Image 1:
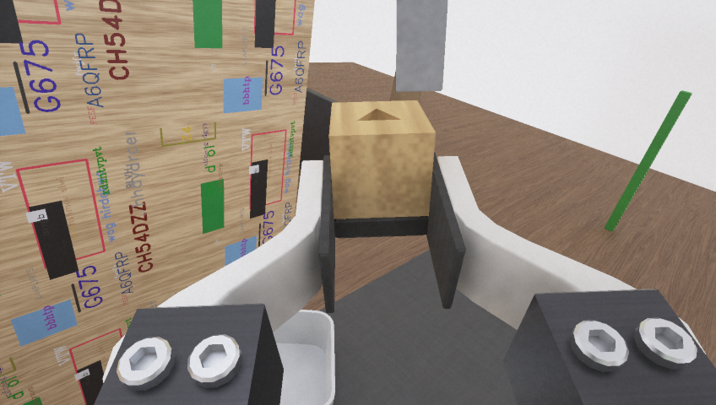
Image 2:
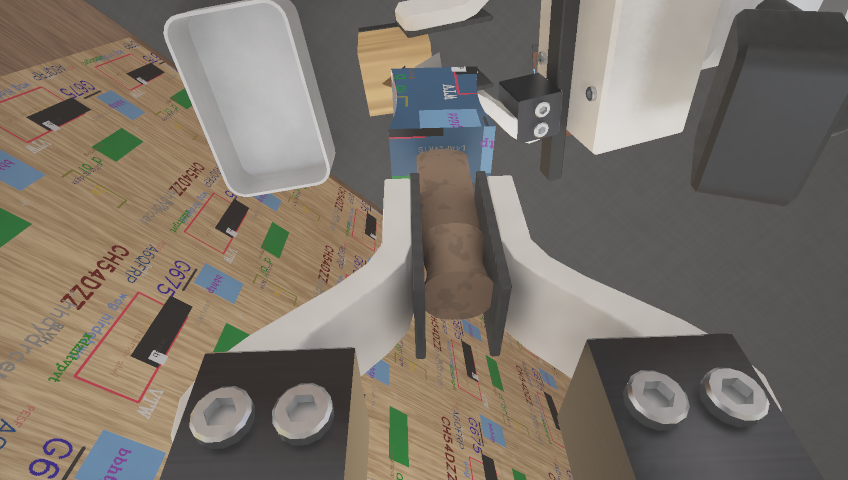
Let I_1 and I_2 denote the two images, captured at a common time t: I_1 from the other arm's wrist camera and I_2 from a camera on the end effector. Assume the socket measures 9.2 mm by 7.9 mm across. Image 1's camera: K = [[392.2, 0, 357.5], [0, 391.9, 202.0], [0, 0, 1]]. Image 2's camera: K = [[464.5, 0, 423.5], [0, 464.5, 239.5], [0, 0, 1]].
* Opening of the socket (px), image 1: (378, 116)
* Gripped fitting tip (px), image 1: (418, 88)
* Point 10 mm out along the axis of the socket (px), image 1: (378, 66)
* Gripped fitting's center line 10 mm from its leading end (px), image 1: (420, 27)
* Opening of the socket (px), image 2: (398, 81)
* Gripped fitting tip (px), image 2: (430, 66)
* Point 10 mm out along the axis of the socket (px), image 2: (400, 95)
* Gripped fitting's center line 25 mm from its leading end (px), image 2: (435, 107)
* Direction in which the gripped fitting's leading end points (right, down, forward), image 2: [-0.04, -0.68, 0.74]
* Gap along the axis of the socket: 7.9 mm
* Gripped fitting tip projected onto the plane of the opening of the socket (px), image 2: (428, 55)
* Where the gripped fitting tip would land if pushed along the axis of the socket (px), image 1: (415, 131)

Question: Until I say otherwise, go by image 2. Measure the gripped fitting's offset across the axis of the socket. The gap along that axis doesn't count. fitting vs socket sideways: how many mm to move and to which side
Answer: 10.0 mm, left

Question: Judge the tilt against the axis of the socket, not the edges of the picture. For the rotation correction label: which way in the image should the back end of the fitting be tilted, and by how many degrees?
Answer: Right, 3°

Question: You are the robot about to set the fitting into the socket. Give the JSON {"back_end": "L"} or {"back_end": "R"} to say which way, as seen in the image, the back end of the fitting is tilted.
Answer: {"back_end": "L"}

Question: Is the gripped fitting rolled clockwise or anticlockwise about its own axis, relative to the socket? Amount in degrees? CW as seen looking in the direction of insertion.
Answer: 6° clockwise

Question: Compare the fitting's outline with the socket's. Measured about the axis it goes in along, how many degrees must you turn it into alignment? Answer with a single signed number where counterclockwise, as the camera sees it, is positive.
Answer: +6 degrees

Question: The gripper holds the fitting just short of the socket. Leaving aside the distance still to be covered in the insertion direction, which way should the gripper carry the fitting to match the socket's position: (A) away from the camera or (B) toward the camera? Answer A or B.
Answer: A

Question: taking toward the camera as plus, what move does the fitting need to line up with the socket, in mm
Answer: -5.7 mm

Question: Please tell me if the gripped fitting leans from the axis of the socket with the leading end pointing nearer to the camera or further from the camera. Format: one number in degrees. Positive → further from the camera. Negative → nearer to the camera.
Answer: -1

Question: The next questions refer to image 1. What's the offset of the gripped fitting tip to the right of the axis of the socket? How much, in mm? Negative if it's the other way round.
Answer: 7.5

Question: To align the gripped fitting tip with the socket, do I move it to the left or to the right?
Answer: Left
